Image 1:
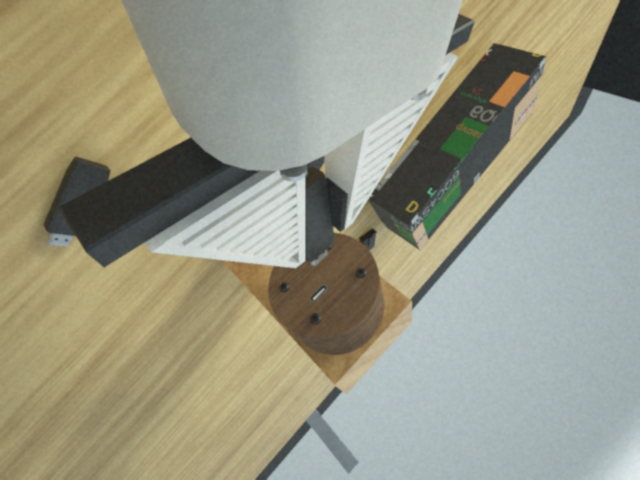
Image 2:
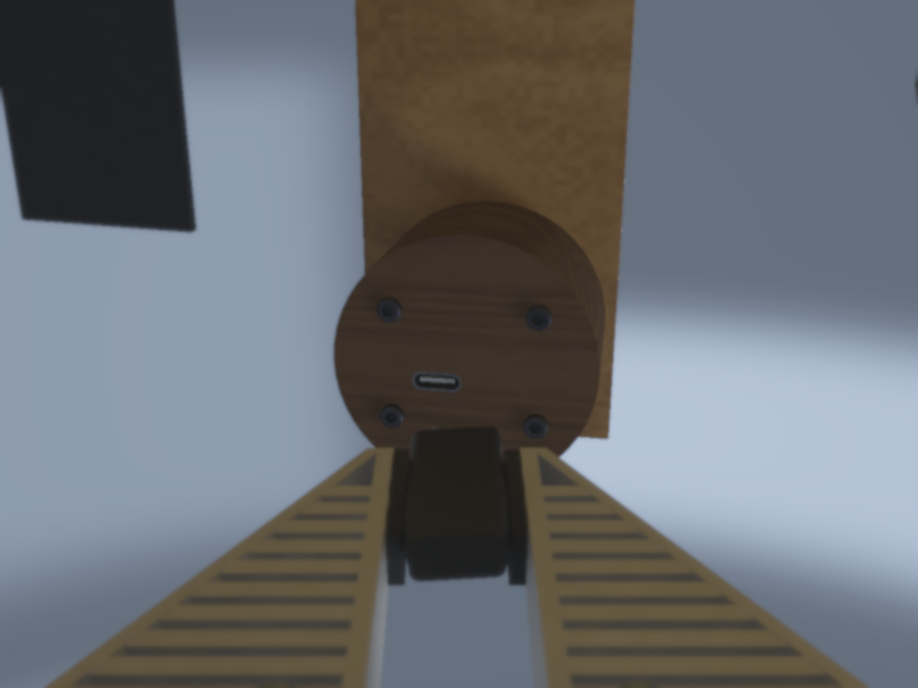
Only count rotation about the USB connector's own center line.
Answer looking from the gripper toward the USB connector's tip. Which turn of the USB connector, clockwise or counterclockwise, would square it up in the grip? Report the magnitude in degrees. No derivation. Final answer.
4° clockwise
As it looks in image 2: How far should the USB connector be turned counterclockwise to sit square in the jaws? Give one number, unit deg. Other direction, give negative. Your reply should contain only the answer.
-4
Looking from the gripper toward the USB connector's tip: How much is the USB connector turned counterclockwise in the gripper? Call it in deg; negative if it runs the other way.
4
